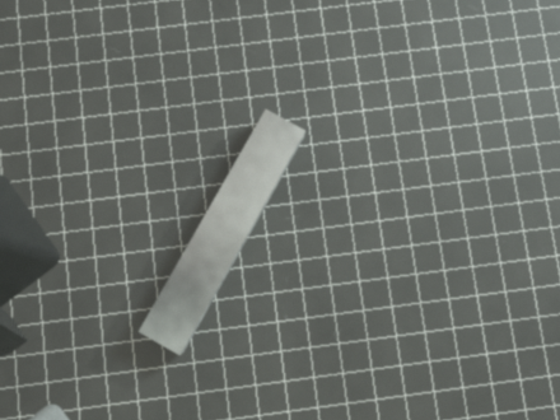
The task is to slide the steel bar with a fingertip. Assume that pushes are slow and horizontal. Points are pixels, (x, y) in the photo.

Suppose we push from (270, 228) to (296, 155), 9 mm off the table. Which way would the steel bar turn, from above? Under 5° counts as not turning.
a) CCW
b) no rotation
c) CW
b
